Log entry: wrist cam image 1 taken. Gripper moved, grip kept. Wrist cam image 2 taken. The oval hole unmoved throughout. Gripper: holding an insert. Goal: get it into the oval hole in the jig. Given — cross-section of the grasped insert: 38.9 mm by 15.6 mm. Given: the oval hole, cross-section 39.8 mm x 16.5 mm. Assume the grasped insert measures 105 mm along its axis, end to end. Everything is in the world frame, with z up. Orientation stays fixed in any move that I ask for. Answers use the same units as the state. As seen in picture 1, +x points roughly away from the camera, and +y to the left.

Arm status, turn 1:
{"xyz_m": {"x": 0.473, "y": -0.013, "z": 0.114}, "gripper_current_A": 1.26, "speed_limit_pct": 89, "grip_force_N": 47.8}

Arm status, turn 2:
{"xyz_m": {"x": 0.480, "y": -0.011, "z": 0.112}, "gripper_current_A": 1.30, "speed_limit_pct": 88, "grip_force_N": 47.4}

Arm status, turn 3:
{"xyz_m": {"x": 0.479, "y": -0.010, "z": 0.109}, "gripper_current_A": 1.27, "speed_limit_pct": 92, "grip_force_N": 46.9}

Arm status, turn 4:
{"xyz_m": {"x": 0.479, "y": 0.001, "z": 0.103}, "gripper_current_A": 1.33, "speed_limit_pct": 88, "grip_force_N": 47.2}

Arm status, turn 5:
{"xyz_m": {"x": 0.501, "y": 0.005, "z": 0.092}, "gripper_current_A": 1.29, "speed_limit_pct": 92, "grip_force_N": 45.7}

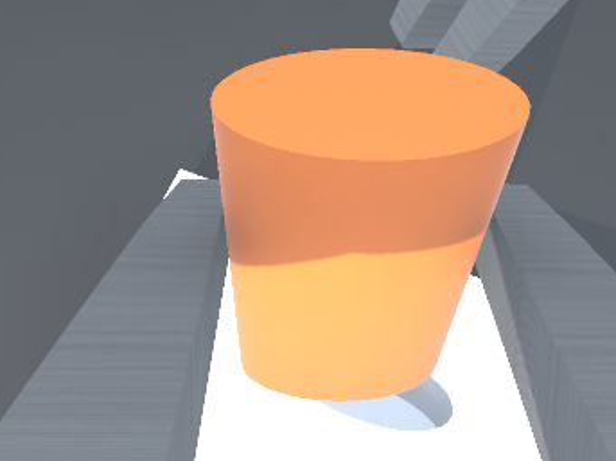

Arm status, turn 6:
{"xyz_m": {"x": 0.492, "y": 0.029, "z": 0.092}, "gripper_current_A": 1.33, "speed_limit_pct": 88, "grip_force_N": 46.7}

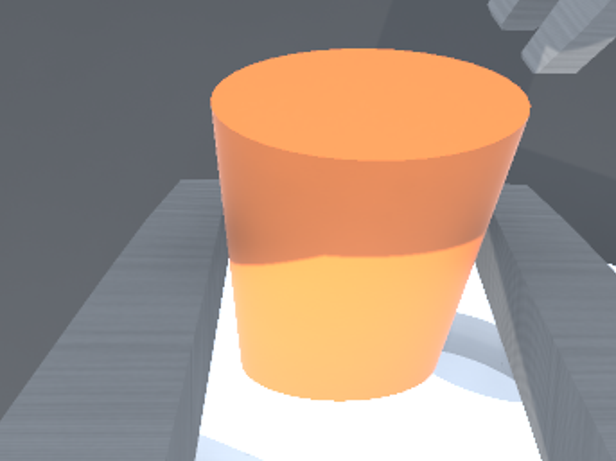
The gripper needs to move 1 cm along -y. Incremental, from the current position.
{"x": 0.000, "y": -0.010, "z": 0.000}

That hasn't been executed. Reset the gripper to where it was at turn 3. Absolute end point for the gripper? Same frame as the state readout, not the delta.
{"x": 0.479, "y": -0.010, "z": 0.109}

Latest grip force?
46.7 N
